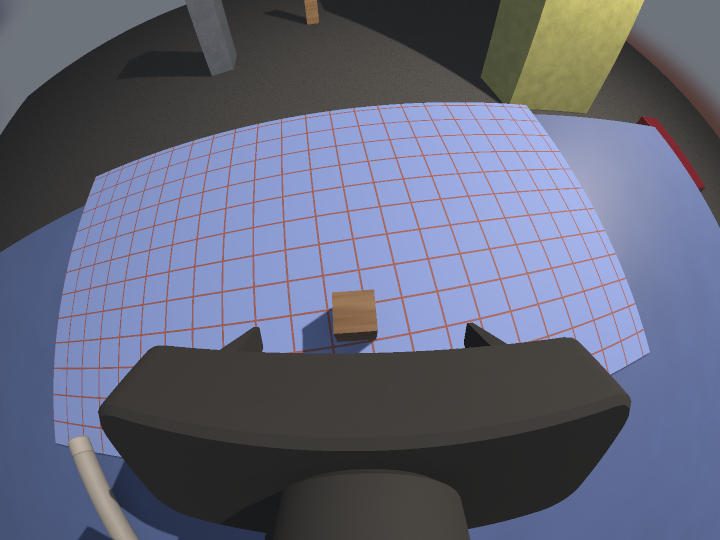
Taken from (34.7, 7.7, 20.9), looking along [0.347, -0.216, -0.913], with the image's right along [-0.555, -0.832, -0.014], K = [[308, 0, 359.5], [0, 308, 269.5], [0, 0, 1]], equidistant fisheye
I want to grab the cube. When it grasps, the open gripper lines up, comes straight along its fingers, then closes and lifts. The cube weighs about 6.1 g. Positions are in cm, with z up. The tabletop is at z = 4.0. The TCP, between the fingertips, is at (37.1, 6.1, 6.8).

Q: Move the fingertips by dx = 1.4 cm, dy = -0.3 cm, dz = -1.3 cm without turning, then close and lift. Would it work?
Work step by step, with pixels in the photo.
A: Open fingertips: (262, 316) and (446, 313)
Their height above the table: 1.6 cm
Way in: clear.
The fingers overlap it by 1.2 cm from their tips.
Width at the pads: 2.1 cm
Once gripped, the pads press on it head-on.
Weight: about 6.1 g
Center of mass: (354, 316)
The pads can hold that.
Answer: Yes.

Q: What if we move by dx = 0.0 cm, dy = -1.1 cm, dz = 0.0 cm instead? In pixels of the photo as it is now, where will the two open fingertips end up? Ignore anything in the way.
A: (280, 325) and (481, 320)

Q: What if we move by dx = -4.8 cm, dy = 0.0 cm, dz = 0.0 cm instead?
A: (313, 424) and (520, 408)

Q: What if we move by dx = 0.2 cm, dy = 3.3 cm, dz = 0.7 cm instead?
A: (199, 365) and (410, 370)

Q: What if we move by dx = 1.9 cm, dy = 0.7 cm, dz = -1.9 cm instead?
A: (247, 322) and (424, 321)

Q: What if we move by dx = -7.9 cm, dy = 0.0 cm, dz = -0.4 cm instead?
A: (352, 478) and (547, 452)

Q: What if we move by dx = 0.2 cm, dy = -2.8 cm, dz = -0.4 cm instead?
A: (308, 306) and (497, 300)

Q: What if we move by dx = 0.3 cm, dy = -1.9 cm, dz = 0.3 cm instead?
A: (290, 310) and (490, 305)
